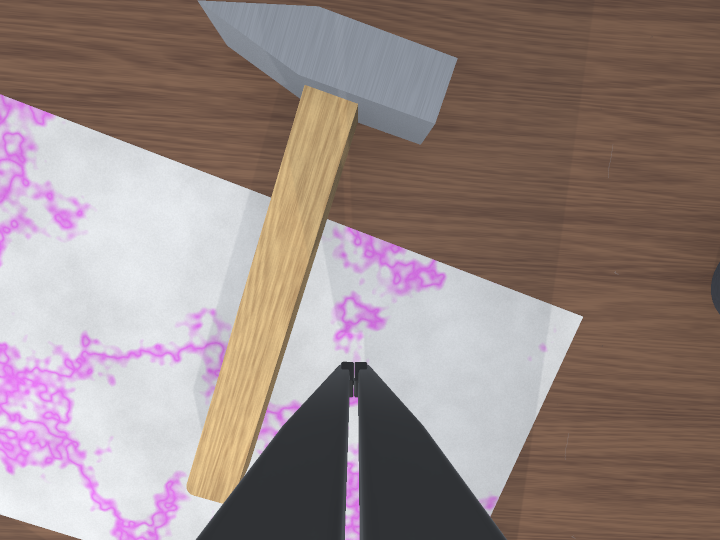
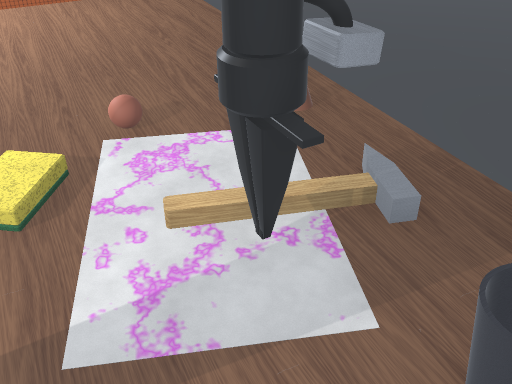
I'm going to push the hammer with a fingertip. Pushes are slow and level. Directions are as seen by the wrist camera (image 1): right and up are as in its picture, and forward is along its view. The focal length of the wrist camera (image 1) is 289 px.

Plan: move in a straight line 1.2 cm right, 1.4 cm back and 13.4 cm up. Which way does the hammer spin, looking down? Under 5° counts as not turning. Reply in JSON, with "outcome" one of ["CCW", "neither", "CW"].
{"outcome": "CCW"}
